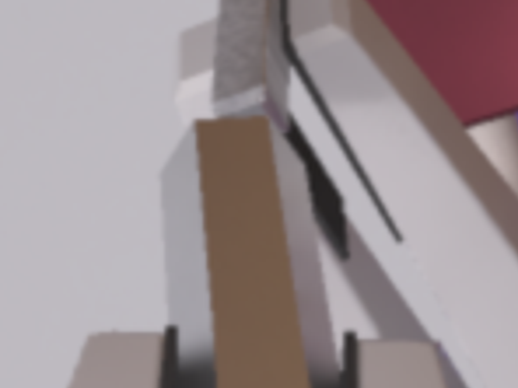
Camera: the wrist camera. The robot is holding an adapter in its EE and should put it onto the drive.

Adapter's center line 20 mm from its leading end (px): [247, 298]

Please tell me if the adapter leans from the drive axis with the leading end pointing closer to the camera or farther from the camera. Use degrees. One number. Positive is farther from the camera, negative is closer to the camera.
2
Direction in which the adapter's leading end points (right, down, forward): [-0.08, -0.68, 0.73]

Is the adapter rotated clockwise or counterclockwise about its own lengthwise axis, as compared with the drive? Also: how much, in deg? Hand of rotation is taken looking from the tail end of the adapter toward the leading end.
6° counterclockwise

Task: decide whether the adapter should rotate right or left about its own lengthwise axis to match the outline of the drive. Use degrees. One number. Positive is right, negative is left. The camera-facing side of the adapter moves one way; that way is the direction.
6
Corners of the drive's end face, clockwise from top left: [215, 113], [261, 96], [282, 135], [237, 151]
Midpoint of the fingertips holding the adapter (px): [259, 371]

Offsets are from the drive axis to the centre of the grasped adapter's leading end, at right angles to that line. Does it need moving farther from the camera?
No.

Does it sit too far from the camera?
Yes.
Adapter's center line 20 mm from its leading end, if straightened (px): [223, 304]
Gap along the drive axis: 6.4 mm
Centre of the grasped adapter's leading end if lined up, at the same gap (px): [247, 163]
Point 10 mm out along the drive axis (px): [246, 185]
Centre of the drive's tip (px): [249, 124]
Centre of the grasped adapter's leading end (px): [231, 167]
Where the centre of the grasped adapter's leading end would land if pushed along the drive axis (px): [234, 129]
